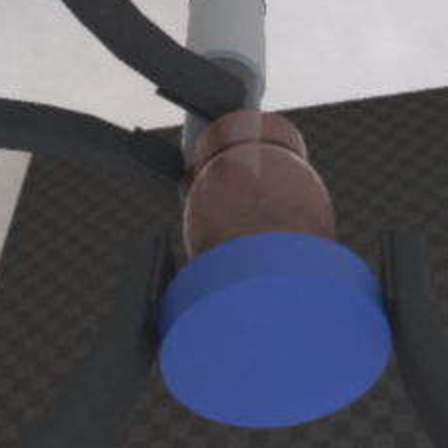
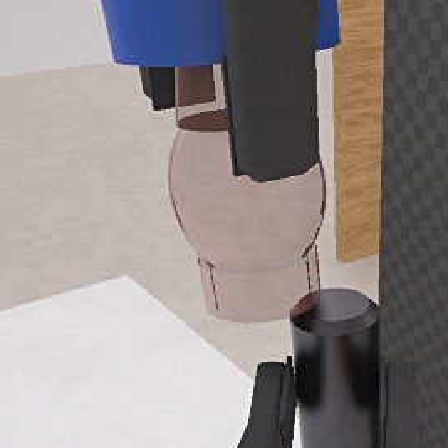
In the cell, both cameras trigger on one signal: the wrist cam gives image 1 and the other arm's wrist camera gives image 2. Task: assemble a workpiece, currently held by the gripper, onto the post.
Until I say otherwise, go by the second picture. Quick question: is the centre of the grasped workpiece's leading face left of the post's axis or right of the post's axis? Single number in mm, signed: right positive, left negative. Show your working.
Leading end at [264, 299], post at [334, 303]
Gap along the axis ≈ 1.1 mm
Pushed straight on, it lands at [264, 304]
Its miss has a component of 69.0 px left
Scale that way ≈ 4.98 px/mm
Offset = 69.0 / 4.98 = 13.9 mm
Answer: -13.9
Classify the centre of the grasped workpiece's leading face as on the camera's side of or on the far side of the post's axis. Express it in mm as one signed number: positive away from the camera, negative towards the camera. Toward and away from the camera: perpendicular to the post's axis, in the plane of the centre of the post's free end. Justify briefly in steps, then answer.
The second picture: leading end at [264, 299], post at [334, 303]
The first picture: leading end at [249, 155], post at [219, 197]
Let g be the gap along the axis, d the offset away from the second picture's camera, and s the offset to the right in the second picture
s ≈ -13.9 mm
In the second picture it looks 1.5 mm out along the axis: 0.89 g + 0.46 d + 0.02 s = 1.5
In the first picture it looks 5.9 mm across the axis (right is positive): 0.95 d - 0.3 s = 5.9
Solving: g = 1.1 mm, d = 1.8 mm
Answer: 1.8
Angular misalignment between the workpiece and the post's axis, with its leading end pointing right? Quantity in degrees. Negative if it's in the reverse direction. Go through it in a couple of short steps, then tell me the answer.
Leading end at [264, 299]
50 mm back along its center line: [225, 24]
If it were straight, that would be at [234, 26]
The difference has a component of 10.0 px left
At about 6.08 px/mm, that's 10.0 / 6.08 = 1.6 mm
Its rear end leans asin(1.6 / 50) = 2° that way, so its leading end points right
Answer: 2
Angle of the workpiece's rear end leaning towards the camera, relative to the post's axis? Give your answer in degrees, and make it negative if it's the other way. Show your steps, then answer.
Leading end at [264, 299]
50 mm back along its center line: [225, 24]
If it were straight, that would be at [234, 26]
The difference has a component of 4.1 px away from the camera
At about 1.05 px/mm, that's 4.1 / 1.05 = 3.9 mm
Its rear end leans asin(3.9 / 50) = 4° that way, so its leading end points towards the camera
Answer: -4
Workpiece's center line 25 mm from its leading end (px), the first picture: [260, 234]
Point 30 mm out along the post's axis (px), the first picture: [215, 295]
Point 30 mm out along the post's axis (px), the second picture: [326, 154]
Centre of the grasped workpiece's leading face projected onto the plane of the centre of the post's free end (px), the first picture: [249, 152]
